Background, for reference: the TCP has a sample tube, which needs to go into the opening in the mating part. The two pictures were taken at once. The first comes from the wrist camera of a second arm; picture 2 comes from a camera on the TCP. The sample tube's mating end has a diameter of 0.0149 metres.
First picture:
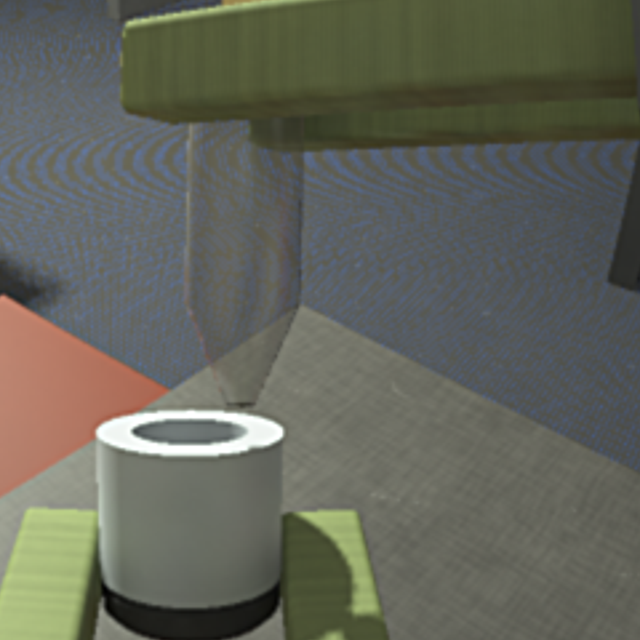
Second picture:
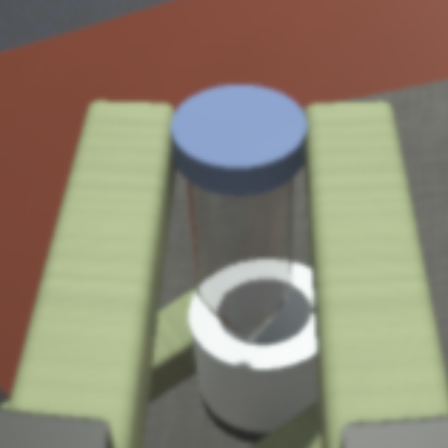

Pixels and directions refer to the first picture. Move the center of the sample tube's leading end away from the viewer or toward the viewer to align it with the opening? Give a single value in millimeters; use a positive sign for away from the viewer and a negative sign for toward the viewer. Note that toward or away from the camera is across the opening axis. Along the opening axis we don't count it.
7.4
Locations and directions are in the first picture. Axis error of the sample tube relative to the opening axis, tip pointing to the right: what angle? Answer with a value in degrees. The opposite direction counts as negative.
-1
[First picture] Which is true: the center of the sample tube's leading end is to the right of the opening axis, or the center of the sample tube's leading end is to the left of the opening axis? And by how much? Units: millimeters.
right, 6.7 mm
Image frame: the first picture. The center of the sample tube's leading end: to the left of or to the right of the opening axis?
right
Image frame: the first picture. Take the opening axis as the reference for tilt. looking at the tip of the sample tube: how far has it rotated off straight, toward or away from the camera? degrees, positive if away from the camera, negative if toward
-2°
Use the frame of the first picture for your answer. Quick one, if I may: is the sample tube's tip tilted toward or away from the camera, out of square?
Toward
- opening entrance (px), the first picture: x=190, y=430
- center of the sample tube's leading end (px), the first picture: x=240, y=404
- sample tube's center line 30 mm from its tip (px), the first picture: x=245, y=173
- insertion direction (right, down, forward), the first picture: [0.00, 1.00, -0.04]
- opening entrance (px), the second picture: x=264, y=311
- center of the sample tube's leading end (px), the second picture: x=245, y=334
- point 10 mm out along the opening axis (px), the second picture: x=261, y=274
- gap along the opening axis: 5.3 mm
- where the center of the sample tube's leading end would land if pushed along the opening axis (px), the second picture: x=247, y=353
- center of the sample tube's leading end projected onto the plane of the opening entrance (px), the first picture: x=240, y=444
